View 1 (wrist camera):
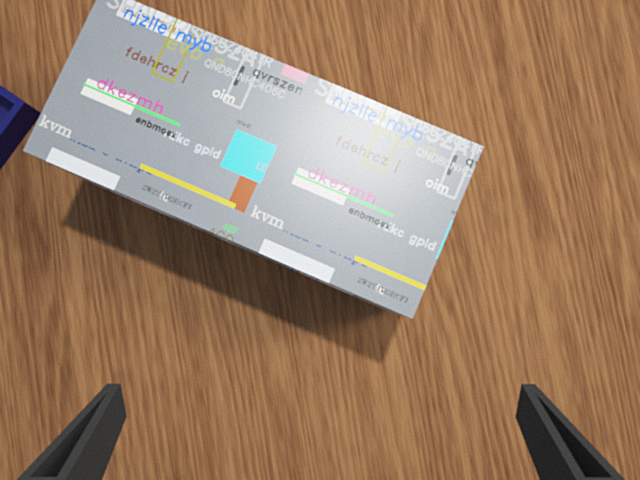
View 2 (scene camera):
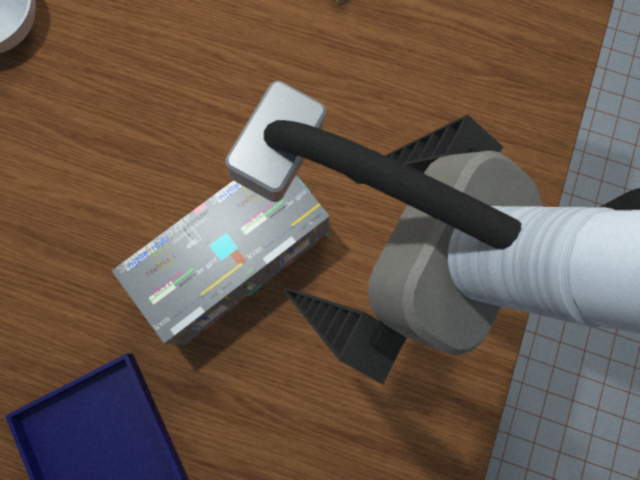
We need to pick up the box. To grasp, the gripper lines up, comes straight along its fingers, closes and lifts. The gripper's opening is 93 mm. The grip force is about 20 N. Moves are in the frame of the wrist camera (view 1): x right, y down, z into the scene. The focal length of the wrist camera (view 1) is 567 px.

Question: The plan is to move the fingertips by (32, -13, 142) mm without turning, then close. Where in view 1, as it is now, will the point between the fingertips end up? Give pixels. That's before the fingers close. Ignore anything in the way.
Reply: (386, 291)

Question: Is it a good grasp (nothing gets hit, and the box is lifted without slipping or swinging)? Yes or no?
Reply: No

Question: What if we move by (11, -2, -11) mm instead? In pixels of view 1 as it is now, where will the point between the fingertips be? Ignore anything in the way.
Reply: (372, 407)

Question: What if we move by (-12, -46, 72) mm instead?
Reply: (286, 218)

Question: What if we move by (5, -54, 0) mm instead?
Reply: (340, 171)

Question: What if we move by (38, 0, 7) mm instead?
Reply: (474, 392)

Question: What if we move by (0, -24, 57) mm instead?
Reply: (320, 281)

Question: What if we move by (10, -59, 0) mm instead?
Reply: (361, 148)
